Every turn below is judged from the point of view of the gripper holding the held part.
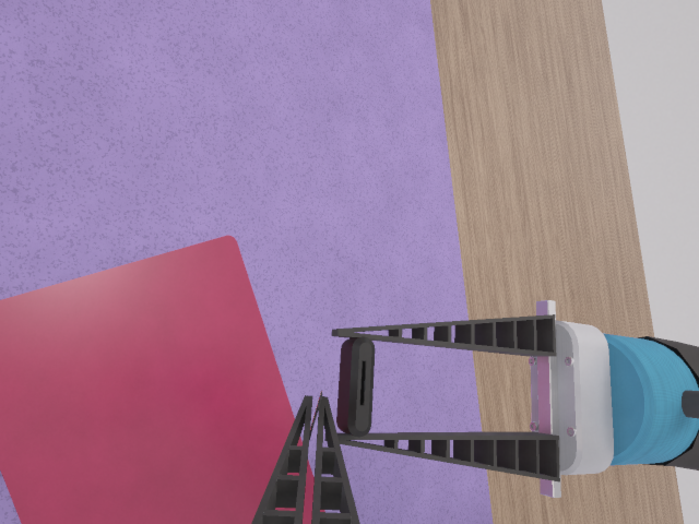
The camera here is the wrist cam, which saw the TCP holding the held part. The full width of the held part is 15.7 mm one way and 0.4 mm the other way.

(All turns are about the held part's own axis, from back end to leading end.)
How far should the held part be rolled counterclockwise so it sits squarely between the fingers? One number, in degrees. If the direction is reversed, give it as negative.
+12

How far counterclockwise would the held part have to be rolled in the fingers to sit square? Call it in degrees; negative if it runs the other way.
+12
